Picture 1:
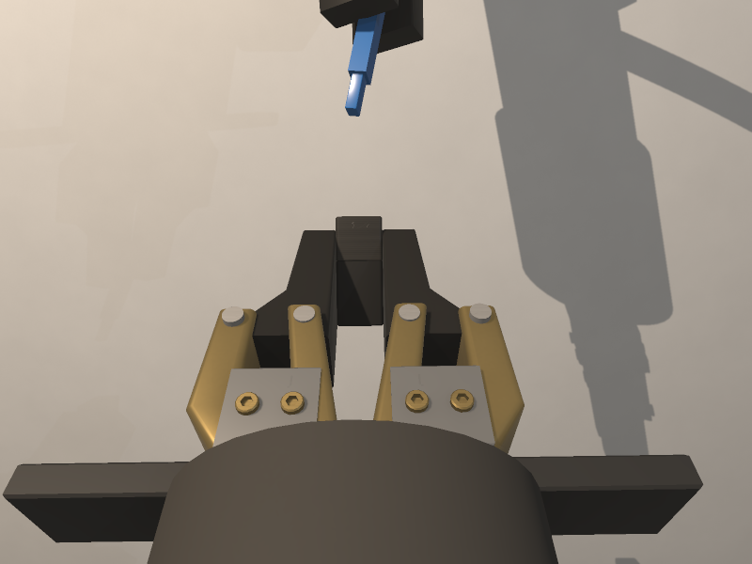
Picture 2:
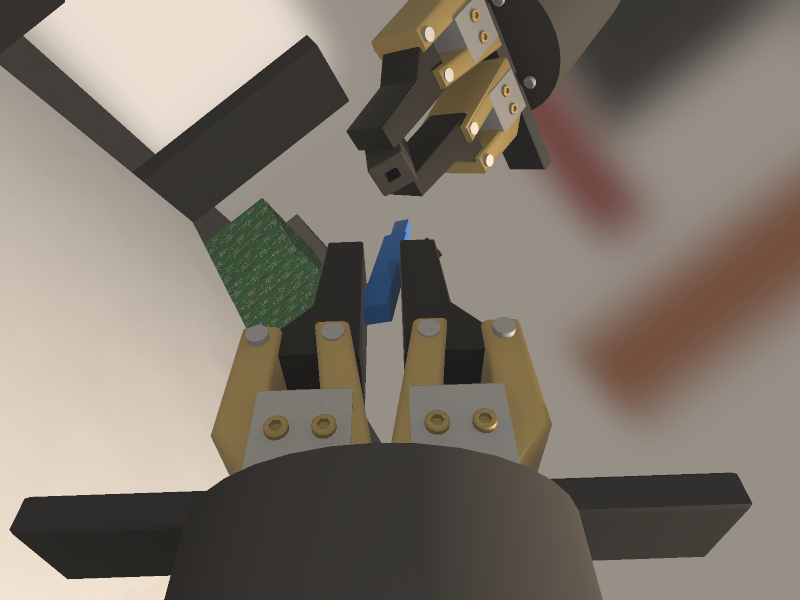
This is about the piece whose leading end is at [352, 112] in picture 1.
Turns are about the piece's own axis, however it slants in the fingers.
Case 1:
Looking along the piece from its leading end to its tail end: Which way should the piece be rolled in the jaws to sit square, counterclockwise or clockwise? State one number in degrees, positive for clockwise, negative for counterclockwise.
-15

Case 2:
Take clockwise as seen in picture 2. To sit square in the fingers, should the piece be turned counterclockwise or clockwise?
clockwise

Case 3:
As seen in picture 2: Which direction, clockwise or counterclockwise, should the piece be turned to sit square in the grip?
clockwise
